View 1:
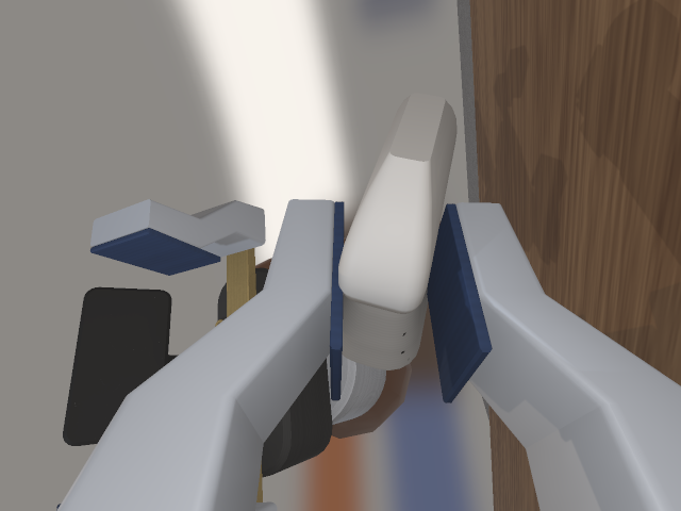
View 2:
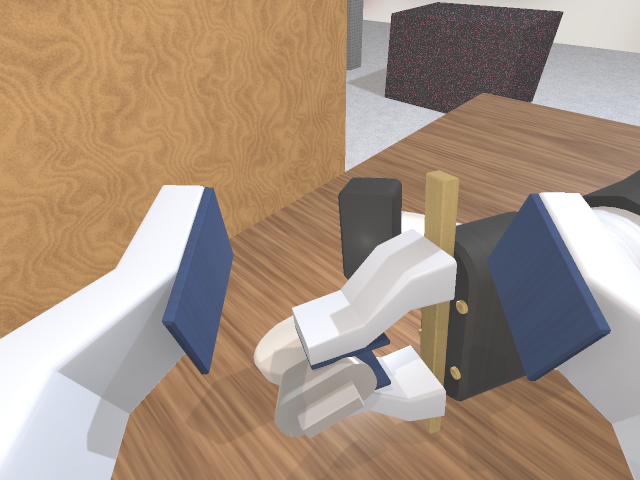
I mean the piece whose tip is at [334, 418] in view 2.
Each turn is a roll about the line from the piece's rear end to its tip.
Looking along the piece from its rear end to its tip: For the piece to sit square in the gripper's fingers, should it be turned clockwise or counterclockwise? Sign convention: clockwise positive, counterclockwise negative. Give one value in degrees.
-16
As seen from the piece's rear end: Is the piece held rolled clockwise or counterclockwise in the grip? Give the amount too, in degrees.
Clockwise, 16 degrees
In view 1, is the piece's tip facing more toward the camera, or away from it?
Away
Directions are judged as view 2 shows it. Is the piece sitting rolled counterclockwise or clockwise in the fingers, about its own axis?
Counterclockwise
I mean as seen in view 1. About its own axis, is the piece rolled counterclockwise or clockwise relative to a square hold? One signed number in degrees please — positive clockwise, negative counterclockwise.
16
